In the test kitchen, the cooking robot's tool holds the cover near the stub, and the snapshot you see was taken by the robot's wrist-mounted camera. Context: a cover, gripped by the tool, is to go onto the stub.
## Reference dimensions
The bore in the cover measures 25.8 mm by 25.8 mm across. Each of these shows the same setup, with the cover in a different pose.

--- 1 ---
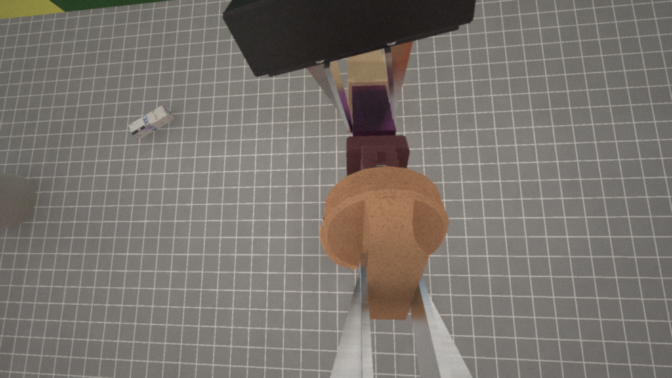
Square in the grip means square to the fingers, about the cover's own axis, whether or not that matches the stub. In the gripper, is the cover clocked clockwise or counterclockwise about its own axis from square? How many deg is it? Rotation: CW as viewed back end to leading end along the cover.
0.0°
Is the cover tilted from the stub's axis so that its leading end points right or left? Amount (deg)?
0.0°
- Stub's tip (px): [373, 148]
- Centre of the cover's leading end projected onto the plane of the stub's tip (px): [373, 148]
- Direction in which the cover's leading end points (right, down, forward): [0.03, -0.70, 0.71]
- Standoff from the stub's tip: 11.0 mm

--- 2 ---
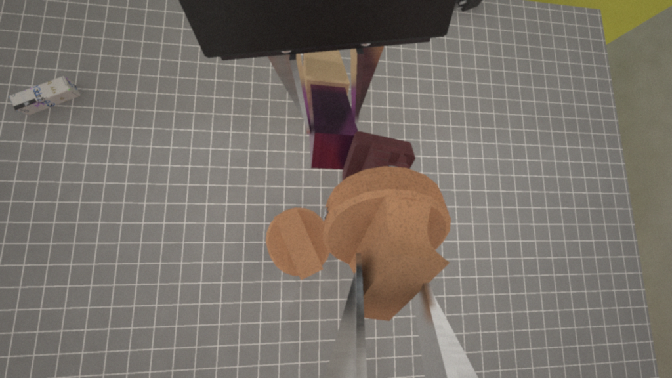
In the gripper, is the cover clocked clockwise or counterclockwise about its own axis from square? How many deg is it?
Clockwise, 15.7°
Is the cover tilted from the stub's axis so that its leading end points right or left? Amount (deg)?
Right, 7.5°
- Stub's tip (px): [334, 152]
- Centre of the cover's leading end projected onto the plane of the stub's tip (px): [373, 154]
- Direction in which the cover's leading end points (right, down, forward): [0.03, -0.70, 0.71]
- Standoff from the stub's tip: 4.5 mm

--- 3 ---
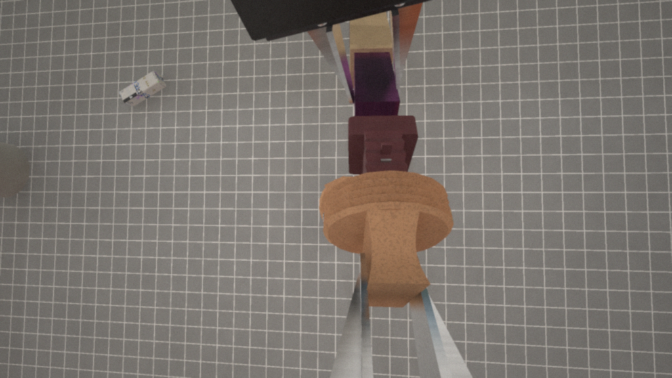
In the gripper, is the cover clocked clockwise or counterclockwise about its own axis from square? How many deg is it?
Counterclockwise, 0.1°
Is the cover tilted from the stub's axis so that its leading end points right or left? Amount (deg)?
Right, 1.8°
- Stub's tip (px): [375, 120]
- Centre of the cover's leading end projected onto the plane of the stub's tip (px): [376, 115]
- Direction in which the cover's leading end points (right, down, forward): [0.04, -0.85, 0.52]
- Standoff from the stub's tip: 20.6 mm

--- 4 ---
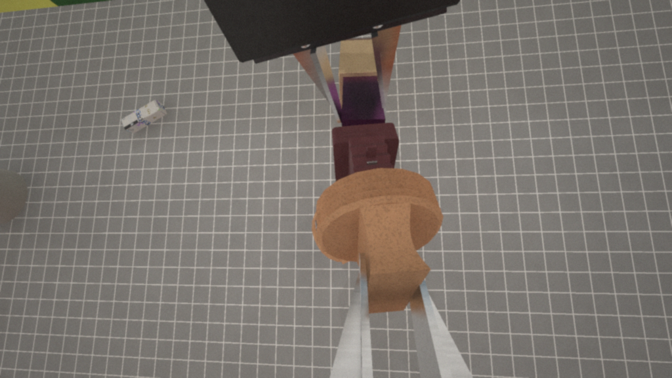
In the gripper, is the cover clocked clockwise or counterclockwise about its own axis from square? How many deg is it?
Clockwise, 0.4°
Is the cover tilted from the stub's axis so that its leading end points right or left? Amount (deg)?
Left, 4.9°
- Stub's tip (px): [362, 138]
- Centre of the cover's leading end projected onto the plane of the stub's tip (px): [361, 134]
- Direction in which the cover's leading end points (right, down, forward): [-0.07, -0.79, 0.61]
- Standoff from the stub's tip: 13.9 mm
